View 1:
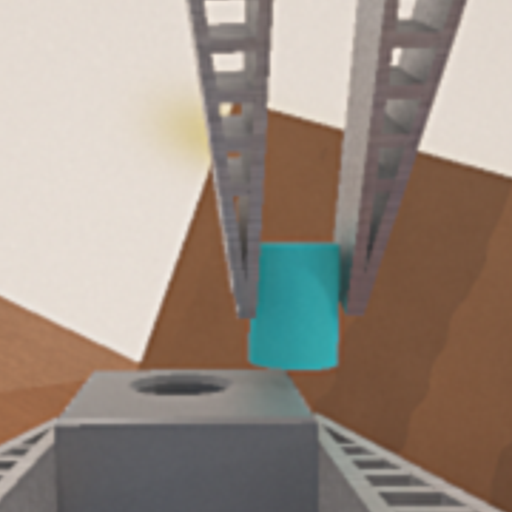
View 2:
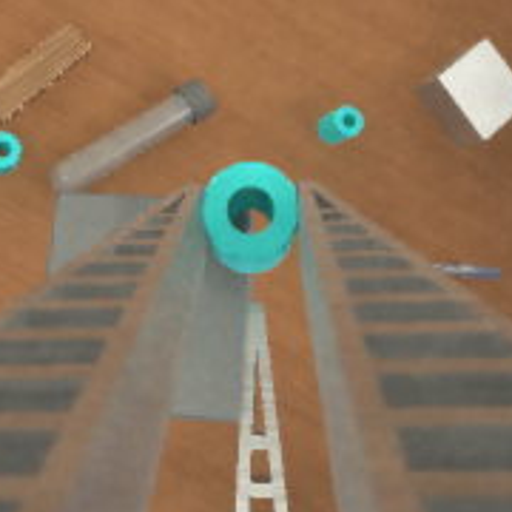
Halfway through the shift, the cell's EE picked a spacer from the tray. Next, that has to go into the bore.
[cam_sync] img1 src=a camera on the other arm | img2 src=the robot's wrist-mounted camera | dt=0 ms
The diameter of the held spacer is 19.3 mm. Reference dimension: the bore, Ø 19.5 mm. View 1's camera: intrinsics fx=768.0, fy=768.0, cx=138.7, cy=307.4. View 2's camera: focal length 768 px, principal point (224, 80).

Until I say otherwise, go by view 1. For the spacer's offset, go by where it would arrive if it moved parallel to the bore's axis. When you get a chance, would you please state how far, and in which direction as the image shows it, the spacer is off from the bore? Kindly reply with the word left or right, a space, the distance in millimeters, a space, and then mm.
right 24.2 mm
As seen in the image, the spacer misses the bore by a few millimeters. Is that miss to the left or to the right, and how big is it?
To the right, 24.2 mm
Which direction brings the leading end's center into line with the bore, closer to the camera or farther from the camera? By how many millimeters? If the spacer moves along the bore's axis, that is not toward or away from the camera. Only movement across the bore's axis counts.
Closer, 11.5 mm
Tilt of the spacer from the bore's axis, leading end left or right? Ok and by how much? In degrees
Left, 2 deg
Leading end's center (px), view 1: (292, 362)
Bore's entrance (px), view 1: (181, 384)
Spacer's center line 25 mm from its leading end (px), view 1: (295, 250)
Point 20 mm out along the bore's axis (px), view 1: (179, 290)
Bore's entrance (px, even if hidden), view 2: (139, 271)
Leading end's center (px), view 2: (250, 229)
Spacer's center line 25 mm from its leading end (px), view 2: (250, 211)
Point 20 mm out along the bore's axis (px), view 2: (123, 262)
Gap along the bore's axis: 2.7 mm
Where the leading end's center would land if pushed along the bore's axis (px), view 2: (250, 231)
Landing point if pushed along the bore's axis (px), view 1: (292, 373)
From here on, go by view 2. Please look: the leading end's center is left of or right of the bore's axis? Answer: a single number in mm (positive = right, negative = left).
25.3
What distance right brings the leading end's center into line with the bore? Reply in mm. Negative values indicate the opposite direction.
-25.3
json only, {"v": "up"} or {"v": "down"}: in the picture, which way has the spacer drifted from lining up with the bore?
{"v": "up"}
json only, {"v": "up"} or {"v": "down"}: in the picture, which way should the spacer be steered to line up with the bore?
{"v": "down"}
